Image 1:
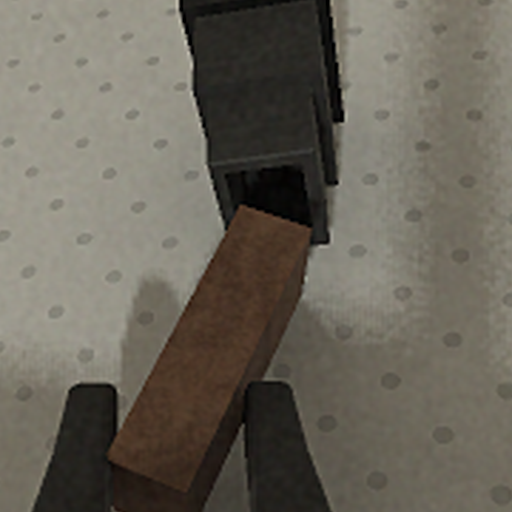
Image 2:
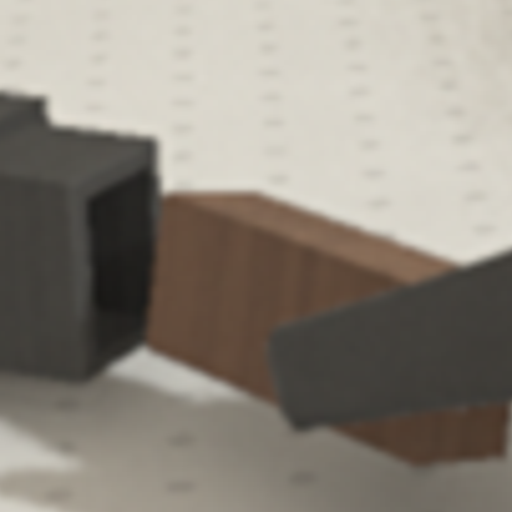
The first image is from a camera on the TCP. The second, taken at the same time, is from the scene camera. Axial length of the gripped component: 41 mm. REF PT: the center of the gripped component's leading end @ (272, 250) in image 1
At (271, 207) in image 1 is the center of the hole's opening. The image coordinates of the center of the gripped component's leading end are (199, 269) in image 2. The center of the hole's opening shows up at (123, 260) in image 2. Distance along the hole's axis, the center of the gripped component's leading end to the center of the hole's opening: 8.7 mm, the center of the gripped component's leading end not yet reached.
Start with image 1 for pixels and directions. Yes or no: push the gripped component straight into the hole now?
No. Tilt the gripped component's rear end 23° right, pivoting on its leading end. Twist it 12° counterclockwise, as seen from its rear end. Then push it straight in.
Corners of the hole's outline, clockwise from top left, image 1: (224, 173), (301, 163), (314, 238), (243, 246)
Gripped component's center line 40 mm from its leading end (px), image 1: (150, 496)
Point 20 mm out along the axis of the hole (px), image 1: (275, 316)
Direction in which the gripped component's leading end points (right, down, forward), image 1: [0.41, -0.75, 0.52]
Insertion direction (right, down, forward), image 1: [0.03, -0.78, 0.63]
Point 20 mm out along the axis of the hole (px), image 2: (303, 287)
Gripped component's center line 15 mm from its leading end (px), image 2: (293, 306)
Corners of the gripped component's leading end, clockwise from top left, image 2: (164, 191), (253, 189), (235, 345), (145, 350)
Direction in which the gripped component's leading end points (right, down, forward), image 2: [-0.64, -0.13, 0.76]
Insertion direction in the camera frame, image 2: [-0.89, -0.07, 0.46]
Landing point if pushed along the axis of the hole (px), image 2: (123, 257)
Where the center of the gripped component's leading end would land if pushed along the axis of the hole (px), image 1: (270, 206)
